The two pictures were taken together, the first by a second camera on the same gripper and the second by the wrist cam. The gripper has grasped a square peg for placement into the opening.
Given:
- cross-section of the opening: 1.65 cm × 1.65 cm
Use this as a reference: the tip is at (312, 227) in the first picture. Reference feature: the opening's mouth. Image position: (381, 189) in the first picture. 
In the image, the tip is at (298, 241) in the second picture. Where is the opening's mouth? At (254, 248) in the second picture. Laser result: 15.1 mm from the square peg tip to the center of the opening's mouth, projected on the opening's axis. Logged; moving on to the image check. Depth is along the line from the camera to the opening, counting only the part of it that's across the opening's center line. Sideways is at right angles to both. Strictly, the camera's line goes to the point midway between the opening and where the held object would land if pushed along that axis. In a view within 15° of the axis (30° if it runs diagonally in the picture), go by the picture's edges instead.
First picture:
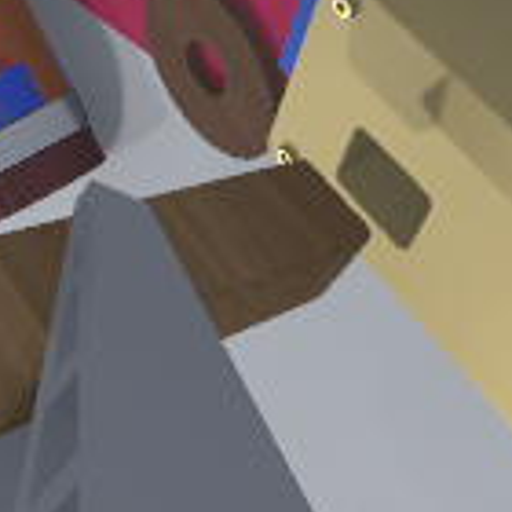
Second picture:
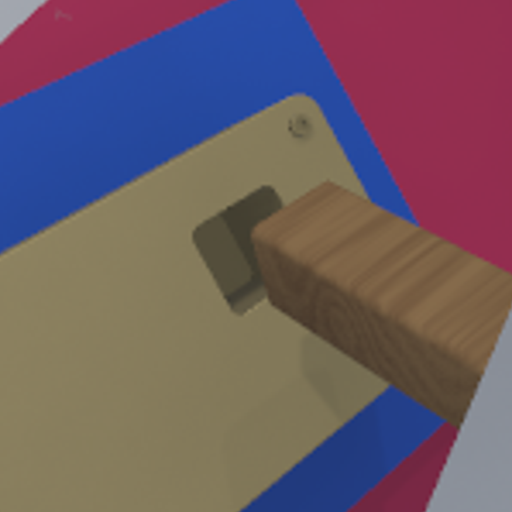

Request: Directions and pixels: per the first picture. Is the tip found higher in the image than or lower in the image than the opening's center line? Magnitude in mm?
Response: higher, 1.1 mm
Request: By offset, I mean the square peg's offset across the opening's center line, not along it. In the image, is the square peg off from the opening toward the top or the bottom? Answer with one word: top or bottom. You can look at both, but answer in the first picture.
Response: top
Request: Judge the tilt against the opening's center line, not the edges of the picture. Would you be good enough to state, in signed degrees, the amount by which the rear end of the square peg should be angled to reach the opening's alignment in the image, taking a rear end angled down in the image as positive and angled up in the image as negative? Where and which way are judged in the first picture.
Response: +8°
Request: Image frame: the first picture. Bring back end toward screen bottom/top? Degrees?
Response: Toward screen bottom, 8°
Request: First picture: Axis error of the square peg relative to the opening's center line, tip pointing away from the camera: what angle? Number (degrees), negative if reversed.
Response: 29
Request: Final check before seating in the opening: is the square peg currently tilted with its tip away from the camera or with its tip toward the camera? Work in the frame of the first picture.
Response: It is tilted with its tip 29° away from the camera.
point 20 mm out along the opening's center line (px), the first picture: (291, 250)
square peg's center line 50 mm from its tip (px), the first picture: (108, 296)
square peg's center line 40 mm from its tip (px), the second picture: (472, 342)
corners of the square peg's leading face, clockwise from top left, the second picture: (252, 228), (324, 182), (341, 252), (271, 300)
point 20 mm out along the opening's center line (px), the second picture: (304, 235)
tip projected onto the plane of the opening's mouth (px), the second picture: (261, 250)
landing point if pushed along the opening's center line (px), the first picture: (379, 181)
